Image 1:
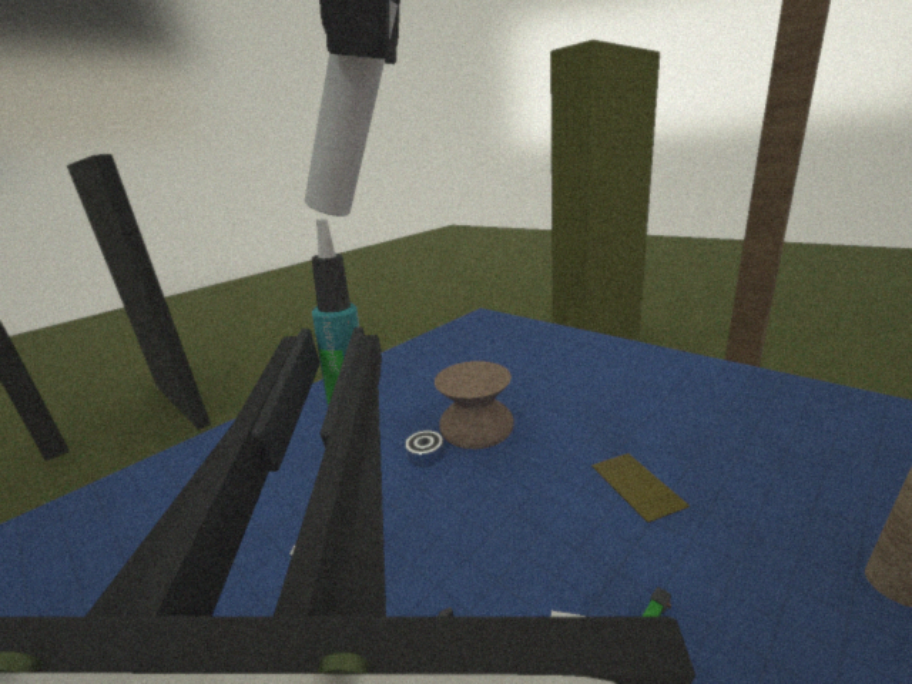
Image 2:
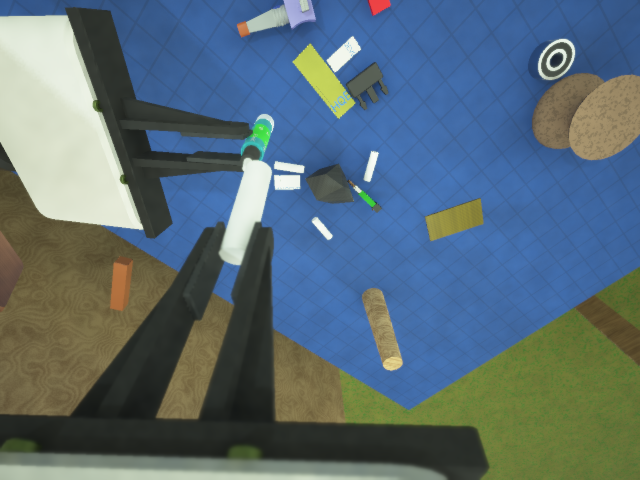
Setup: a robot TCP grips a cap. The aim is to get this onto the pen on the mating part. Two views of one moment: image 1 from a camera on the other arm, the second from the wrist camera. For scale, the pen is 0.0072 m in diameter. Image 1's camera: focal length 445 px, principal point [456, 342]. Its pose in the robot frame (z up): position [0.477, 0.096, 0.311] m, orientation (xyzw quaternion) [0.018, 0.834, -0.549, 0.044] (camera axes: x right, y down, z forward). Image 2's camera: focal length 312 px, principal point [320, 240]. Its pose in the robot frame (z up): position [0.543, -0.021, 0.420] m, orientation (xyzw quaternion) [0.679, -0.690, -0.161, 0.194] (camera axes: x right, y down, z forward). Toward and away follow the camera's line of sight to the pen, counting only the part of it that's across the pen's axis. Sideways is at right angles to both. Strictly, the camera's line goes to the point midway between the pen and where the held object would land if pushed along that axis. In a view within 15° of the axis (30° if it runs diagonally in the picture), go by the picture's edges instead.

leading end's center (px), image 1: [327, 207]
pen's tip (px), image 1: [321, 219]
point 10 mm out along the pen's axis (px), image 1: [314, 168]
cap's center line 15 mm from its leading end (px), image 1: [341, 136]
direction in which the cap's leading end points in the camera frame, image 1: [-0.33, 0.81, 0.48]
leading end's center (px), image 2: [258, 170]
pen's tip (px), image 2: [245, 169]
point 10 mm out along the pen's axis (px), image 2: [241, 178]
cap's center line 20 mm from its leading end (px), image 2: [248, 209]
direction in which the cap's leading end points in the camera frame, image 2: [0.07, -0.81, 0.59]
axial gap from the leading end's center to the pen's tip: 1.8 mm
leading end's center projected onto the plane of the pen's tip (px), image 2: [259, 168]
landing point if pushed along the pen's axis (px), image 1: [328, 216]
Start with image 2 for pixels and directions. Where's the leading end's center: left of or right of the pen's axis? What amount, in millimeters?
4.8 mm right
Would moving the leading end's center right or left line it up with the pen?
left
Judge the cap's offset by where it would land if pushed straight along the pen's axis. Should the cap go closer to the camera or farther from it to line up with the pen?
Farther
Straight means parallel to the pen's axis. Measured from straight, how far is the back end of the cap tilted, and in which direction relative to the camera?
21.8°, away from the camera
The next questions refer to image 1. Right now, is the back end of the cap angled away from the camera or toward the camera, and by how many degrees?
Toward the camera, 13.0 degrees
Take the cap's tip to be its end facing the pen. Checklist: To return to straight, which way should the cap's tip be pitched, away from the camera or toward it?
The tip should be pitched 13.0° toward the camera.
